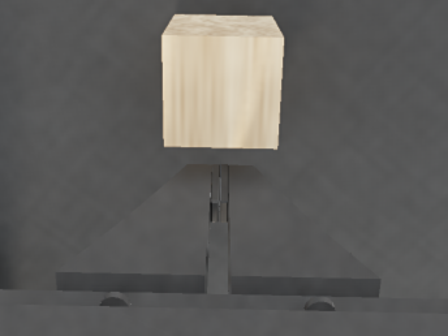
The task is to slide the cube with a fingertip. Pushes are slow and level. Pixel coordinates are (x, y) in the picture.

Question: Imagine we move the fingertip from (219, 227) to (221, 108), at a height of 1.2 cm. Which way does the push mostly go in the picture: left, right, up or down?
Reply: up

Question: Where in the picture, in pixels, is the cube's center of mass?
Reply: (222, 76)

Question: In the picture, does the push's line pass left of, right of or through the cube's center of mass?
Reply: Through it

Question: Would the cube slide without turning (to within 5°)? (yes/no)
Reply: yes
